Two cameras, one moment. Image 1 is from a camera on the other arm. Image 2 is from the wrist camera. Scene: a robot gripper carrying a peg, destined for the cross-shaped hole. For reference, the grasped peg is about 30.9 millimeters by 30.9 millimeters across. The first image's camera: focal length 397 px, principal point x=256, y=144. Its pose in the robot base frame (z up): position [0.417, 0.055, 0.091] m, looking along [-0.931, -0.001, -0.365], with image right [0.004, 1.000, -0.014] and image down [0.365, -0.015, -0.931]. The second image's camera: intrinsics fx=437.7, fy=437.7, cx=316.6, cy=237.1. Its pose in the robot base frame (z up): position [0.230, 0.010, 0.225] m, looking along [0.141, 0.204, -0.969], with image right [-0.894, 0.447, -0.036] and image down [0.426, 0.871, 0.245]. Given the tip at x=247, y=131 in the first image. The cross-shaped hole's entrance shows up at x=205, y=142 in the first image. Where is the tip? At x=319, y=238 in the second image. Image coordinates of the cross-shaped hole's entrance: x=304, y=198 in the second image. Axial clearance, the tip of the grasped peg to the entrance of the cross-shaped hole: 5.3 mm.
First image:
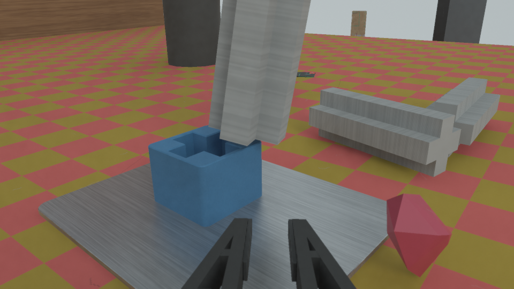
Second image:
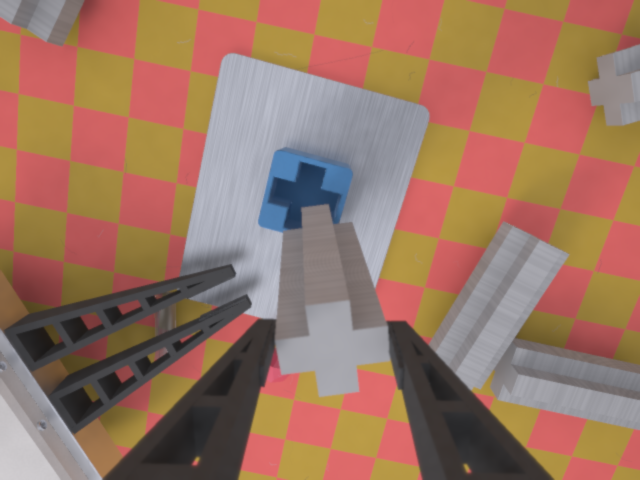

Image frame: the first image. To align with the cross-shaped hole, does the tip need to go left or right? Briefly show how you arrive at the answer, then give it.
Tip at x=247, y=131, cross-shaped hole at x=205, y=142
Gap along the axis ≈ 5.3 mm
Pushed straight in, it lands at x=247, y=143
Its miss has a component of 42.0 px right
Scale that way ≈ 2.32 px/mm
Offset = 42.0 / 2.32 = 18.1 mm
Answer: left

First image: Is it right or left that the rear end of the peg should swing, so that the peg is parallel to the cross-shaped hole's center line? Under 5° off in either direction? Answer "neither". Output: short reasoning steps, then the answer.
Tip at x=247, y=131
50 mm back along its center line: x=265, y=9
If it were straight, that would be at x=243, y=8
The difference has a component of 21.5 px right
At about 2.62 px/mm, that's 21.5 / 2.62 = 8.2 mm
Its rear end leans asin(8.2 / 50) = 9° that way, so its tip points left
Answer: left

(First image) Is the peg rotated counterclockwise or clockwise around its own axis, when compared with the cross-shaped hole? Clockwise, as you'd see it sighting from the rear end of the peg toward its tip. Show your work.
Across its tip, its midline runs from x=214, y=123 to x=281, y=140
Matched to the cross-shaped hole, that would run from x=221, y=120 to x=274, y=144
So it's rolled about 22° counterclockwise
Answer: counterclockwise

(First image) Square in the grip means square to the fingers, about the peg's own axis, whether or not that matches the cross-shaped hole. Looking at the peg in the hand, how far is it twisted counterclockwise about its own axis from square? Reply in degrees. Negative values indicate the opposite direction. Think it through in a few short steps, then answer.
Across its tip, its midline runs from x=214, y=123 to x=281, y=140
Square in the fingers, that would run from x=216, y=122 to x=279, y=142
So it's rolled about 7° counterclockwise
Answer: +7

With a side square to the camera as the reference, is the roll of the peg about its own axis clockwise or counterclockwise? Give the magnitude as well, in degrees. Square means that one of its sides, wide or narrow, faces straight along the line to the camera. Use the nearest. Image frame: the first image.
clockwise, 18°

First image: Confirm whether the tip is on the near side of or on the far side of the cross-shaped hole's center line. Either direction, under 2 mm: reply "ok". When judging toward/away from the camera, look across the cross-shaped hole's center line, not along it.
near side

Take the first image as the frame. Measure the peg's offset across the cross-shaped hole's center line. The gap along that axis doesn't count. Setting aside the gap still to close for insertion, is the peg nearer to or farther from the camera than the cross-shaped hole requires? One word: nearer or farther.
nearer
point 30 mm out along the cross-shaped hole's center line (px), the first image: x=200, y=74
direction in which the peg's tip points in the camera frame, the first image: [-0.15, 0.92, 0.35]
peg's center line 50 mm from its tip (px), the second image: x=326, y=294
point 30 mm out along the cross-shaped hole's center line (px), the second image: x=299, y=211
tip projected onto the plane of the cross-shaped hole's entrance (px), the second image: x=319, y=235
